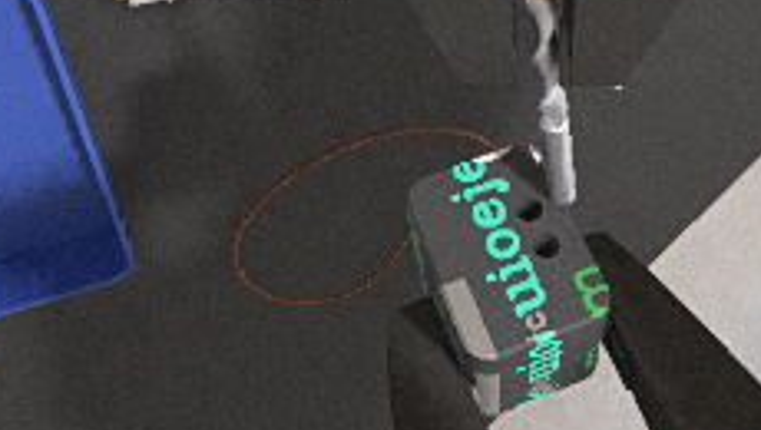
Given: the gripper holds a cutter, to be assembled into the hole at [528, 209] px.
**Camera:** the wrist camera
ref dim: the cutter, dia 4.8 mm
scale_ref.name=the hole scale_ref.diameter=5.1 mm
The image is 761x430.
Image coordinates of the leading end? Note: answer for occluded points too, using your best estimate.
(562, 195)
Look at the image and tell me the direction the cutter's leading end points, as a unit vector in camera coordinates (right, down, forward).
[0.09, 0.51, 0.85]
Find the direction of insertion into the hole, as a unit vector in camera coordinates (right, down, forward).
[-0.01, 0.51, 0.86]
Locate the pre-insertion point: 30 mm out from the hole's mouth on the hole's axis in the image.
(530, 116)
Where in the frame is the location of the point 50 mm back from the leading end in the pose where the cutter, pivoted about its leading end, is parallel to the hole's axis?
(576, 18)
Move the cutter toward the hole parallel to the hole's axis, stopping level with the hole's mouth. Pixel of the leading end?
(561, 198)
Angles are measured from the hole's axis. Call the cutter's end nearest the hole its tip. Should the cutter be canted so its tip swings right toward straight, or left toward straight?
Left
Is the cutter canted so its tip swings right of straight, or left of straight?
Right
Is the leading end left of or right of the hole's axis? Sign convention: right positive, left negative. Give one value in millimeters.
6.0
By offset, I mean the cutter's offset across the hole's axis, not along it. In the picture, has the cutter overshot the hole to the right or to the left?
It has overshot to the right.
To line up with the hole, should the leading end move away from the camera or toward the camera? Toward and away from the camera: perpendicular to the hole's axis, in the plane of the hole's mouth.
Toward
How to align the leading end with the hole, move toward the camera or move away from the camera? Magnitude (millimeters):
Toward, 2.5 mm
